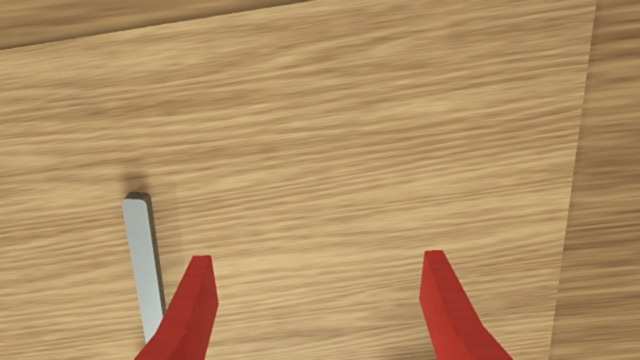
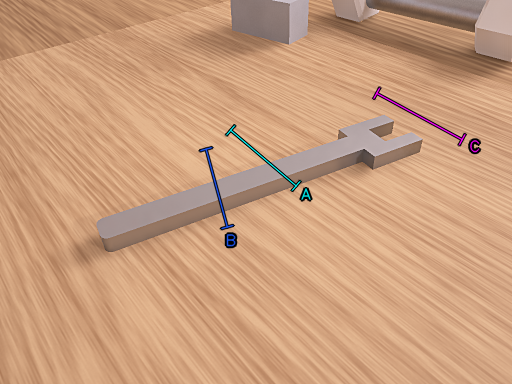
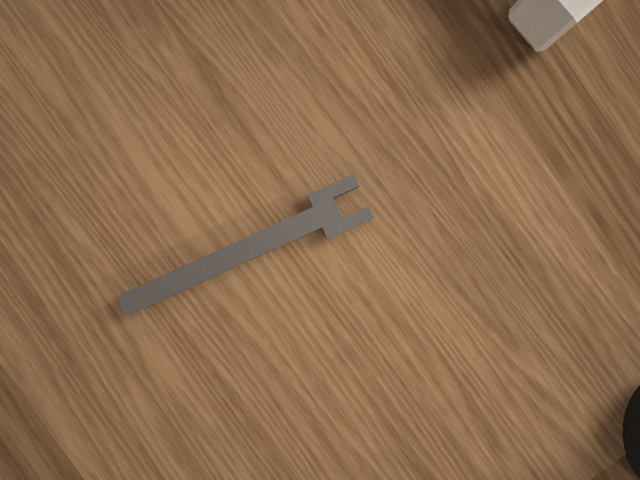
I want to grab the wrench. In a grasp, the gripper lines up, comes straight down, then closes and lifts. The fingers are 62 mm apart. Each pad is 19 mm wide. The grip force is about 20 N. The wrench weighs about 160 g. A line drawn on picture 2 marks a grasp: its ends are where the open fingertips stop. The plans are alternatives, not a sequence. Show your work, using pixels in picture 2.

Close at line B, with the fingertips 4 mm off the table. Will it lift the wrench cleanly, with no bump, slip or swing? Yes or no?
Open fingertips: [206, 149] and [227, 227]
Way in: clear.
The fingers overlap it by 4 mm from their tips.
Width at the pads: 16 mm
Once gripped, the pads press on it head-on.
Weight: about 160 g
Center of mass: [284, 173], 35 mm horizontally from the middle of where it's gripped
The pads can hold that.
Answer: Yes

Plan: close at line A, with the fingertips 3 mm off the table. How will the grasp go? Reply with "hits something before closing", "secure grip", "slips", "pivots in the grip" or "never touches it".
Open fingertips: [230, 130] and [296, 185]
Way in: clear.
The fingers overlap it by 5 mm from their tips.
Width at the pads: 13 mm
Once gripped, the pads press on it head-on.
Weight: about 160 g
Center of mass: [284, 173], 1 mm horizontally from the middle of where it's gripped
The pads can hold that.
Answer: secure grip
